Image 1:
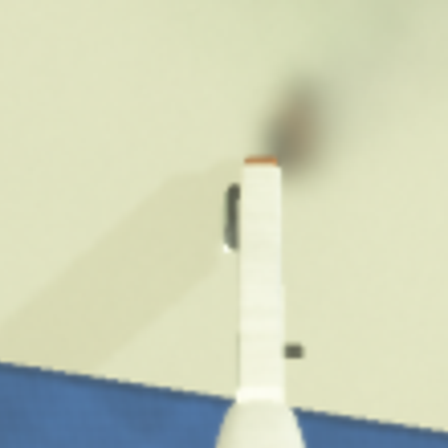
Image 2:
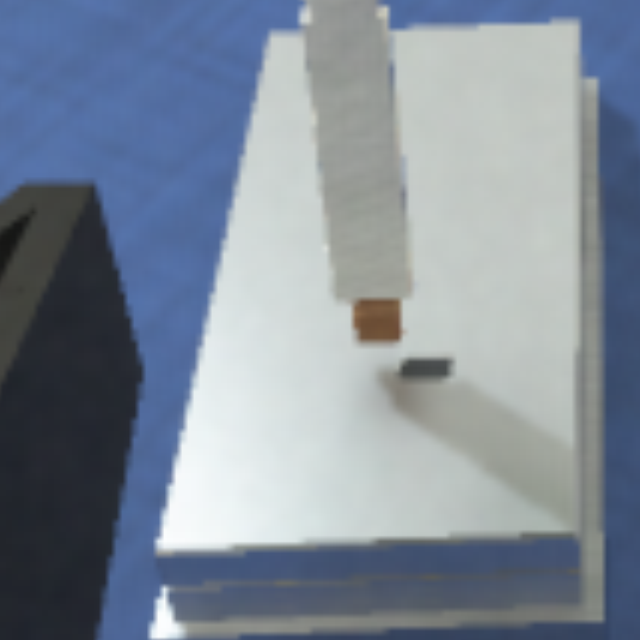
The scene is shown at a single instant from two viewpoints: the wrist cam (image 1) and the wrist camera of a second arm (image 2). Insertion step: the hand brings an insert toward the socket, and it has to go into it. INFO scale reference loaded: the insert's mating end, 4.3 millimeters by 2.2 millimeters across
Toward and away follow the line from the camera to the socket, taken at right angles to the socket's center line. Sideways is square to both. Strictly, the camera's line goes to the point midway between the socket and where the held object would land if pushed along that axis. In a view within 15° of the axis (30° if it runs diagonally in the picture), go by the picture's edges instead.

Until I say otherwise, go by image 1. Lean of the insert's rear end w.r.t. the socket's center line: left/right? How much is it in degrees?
11 deg right
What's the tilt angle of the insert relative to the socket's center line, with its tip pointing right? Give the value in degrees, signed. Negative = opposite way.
-11
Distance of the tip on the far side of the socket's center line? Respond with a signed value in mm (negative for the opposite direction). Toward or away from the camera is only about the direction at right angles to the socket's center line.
-4.4
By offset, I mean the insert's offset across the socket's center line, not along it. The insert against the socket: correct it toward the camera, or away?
away
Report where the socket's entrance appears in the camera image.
(244, 220)
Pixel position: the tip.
(260, 184)
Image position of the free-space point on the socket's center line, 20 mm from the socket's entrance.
(180, 356)
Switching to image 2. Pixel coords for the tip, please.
(379, 338)
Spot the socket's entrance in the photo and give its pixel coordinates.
(425, 368)
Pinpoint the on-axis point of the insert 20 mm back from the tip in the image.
(358, 147)
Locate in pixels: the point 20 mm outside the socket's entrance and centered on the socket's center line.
(400, 204)
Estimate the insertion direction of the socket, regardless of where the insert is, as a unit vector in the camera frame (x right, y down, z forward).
[0.04, 0.77, 0.64]
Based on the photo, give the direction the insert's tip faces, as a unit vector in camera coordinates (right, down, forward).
[0.03, 0.88, 0.48]
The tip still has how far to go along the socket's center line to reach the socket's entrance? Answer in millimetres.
2.8 mm
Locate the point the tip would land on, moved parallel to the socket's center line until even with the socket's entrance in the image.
(382, 359)
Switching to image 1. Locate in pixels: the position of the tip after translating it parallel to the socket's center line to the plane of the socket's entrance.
(267, 168)
